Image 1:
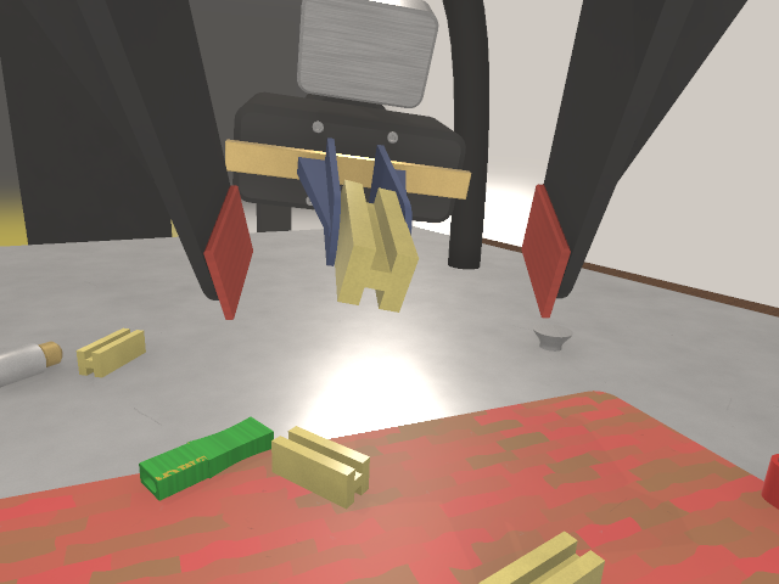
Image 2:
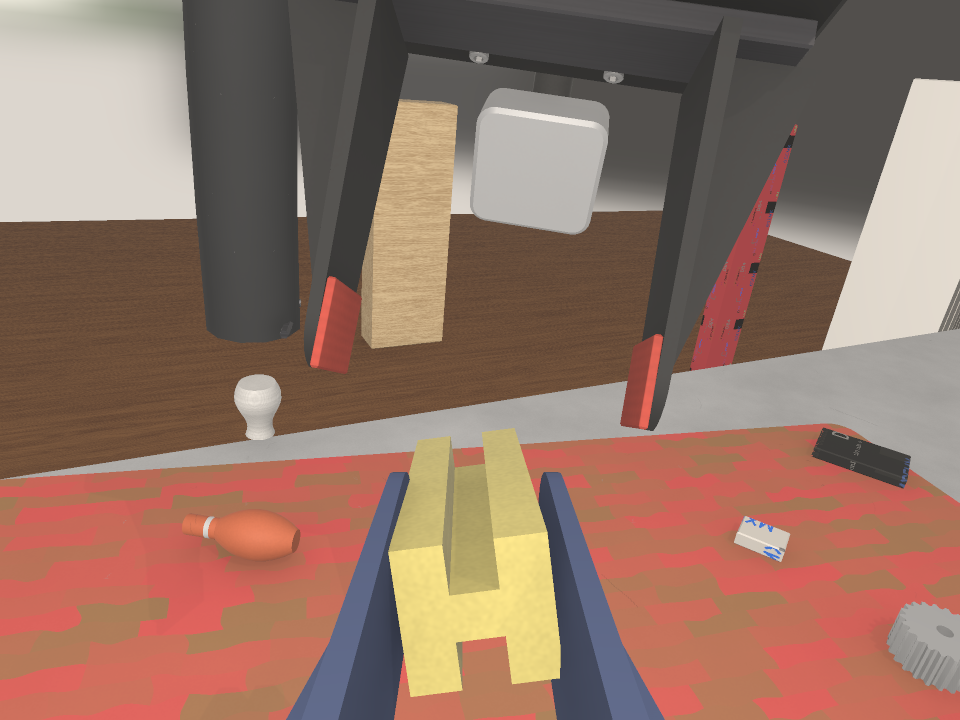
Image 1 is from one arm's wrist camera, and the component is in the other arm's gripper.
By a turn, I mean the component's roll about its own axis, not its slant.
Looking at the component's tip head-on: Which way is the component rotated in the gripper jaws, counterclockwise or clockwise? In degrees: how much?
7.1 deg clockwise
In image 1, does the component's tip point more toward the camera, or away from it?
Toward
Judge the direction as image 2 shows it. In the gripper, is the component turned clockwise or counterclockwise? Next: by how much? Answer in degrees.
7.1 deg counterclockwise
